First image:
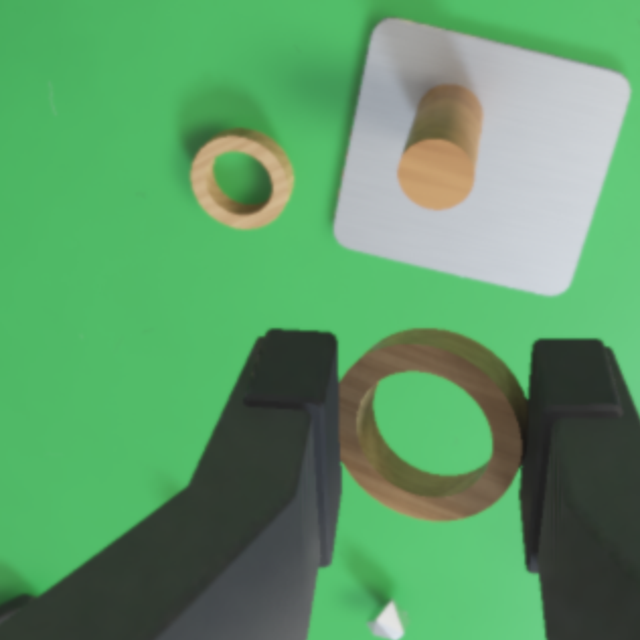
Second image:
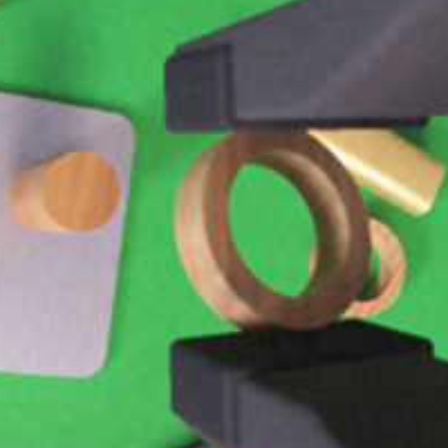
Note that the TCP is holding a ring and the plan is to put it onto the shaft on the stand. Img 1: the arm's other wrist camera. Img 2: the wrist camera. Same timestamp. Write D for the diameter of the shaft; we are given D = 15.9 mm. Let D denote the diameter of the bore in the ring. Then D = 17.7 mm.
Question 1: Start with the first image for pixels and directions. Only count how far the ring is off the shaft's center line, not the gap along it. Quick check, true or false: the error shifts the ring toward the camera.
True
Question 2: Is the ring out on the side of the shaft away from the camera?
No
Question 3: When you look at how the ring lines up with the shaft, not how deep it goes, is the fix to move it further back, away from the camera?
Yes
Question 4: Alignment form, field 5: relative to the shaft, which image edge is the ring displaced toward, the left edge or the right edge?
Right edge
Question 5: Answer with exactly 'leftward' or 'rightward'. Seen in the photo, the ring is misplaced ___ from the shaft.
rightward
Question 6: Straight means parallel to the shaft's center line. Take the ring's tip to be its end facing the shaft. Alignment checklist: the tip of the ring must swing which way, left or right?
left
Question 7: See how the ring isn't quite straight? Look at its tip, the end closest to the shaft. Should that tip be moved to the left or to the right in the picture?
Left
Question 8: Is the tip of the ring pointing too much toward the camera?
No
